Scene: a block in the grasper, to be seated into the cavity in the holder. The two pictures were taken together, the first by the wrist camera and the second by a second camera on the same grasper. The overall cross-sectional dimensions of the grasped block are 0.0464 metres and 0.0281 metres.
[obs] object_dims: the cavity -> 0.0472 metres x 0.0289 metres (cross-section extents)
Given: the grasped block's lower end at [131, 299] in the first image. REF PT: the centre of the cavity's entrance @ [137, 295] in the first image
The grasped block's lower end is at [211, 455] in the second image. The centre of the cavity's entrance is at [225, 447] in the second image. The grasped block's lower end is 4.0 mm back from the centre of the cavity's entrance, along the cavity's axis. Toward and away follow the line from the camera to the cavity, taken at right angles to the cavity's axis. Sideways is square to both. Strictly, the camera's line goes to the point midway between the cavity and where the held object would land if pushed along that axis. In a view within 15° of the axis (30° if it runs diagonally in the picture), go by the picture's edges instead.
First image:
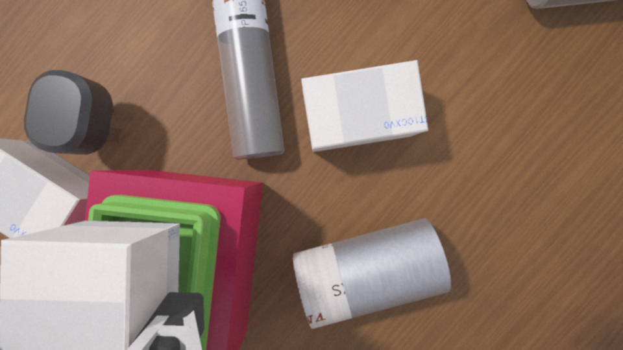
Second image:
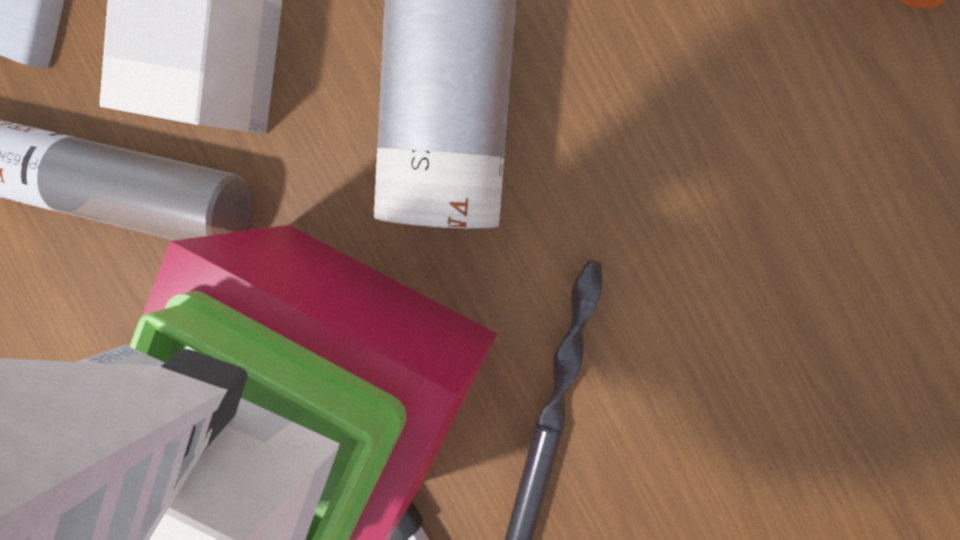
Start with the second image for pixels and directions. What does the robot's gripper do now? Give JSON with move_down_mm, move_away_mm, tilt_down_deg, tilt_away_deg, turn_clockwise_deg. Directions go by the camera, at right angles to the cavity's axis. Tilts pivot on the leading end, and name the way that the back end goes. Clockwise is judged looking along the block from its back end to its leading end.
{"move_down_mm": 0.2, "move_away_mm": -0.2, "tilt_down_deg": 0, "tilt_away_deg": 0, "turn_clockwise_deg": 5}
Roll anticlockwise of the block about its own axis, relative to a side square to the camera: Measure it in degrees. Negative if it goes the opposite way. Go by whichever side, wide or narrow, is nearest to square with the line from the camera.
33
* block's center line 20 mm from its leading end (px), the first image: [97, 324]
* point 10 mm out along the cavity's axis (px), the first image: [122, 306]
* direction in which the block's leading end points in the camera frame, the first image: [0.00, -0.02, 1.00]
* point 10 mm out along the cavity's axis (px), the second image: [194, 469]
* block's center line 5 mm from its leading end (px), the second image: [195, 466]
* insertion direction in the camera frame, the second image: [0.18, -0.13, 0.97]
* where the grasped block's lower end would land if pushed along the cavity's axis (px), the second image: [223, 447]
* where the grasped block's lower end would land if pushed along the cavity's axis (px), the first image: [137, 295]
